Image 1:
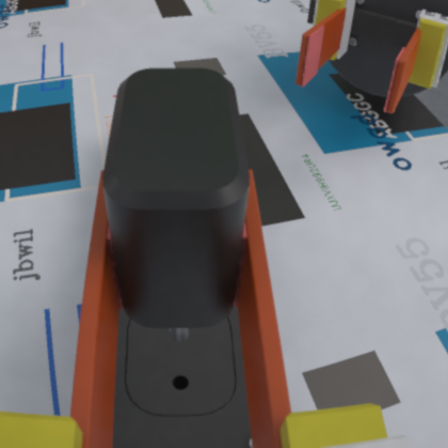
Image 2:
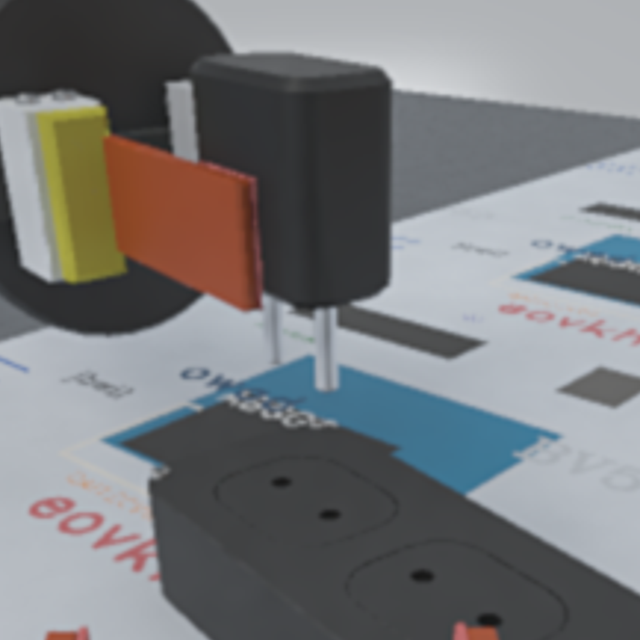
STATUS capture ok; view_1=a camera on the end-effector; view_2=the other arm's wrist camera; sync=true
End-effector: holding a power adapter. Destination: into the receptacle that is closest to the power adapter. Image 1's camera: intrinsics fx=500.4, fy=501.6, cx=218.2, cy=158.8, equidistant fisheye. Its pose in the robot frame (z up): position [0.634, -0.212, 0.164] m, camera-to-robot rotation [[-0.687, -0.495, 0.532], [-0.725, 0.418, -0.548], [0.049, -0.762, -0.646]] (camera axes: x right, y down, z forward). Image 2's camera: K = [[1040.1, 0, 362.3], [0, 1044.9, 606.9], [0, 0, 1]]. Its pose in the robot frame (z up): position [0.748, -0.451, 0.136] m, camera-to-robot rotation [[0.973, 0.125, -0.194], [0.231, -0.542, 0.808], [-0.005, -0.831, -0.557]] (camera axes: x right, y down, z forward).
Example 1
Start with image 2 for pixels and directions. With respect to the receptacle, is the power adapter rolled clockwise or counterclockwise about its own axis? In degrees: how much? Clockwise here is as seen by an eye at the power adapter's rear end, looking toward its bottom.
0°

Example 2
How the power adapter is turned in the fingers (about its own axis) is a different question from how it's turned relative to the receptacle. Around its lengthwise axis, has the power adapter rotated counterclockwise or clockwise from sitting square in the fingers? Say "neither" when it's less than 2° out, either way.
neither

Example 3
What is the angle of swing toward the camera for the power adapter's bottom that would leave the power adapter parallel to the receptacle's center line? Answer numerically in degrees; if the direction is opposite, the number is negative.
0

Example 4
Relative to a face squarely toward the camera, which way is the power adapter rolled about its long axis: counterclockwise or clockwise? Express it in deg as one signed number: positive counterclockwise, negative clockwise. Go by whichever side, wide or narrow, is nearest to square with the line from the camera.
33
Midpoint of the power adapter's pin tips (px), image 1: (178, 303)
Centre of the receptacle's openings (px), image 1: (179, 354)
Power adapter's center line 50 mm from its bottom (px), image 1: (176, 148)
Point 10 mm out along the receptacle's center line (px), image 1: (179, 338)
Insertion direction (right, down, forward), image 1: [-0.05, 0.76, 0.65]
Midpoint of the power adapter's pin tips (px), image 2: (300, 374)
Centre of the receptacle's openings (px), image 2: (305, 498)
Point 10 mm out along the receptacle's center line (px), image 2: (303, 456)
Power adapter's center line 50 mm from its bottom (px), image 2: (289, 104)
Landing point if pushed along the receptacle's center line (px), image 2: (305, 498)
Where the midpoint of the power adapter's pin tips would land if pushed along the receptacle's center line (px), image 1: (179, 354)

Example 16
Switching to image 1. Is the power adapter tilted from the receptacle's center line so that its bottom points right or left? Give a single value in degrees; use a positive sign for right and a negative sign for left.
0
